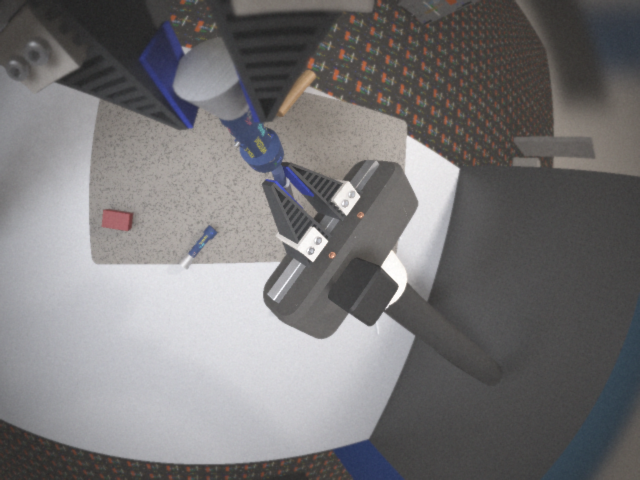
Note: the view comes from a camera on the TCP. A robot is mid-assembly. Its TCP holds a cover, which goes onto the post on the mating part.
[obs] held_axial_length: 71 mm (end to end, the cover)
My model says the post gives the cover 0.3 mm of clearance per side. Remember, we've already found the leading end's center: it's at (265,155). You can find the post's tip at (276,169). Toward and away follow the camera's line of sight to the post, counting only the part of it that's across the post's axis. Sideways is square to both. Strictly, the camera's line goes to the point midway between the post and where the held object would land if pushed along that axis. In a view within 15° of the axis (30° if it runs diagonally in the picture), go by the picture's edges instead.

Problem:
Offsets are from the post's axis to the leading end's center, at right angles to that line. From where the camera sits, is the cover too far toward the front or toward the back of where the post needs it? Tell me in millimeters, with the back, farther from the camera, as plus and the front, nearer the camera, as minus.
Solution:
-5.3 mm
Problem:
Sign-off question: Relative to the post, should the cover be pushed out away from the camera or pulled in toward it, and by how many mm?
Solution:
Out away from the camera, 5.3 mm
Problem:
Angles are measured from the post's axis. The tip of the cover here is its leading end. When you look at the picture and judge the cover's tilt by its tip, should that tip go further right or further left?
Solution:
The tip should go further left.
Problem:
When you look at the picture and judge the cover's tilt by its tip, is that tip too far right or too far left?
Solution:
The tip is too far right.
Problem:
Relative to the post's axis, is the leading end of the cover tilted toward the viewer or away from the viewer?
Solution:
Away
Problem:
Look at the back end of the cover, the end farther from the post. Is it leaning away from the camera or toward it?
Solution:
Toward it
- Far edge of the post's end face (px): (274,164)
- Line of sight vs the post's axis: 28 degrees
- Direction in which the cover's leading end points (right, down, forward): [-0.01, -0.01, 1.00]
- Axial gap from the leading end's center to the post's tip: 27.1 mm
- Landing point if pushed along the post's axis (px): (274,178)
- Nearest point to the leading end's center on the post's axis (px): (268,144)
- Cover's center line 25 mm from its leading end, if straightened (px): (254,124)
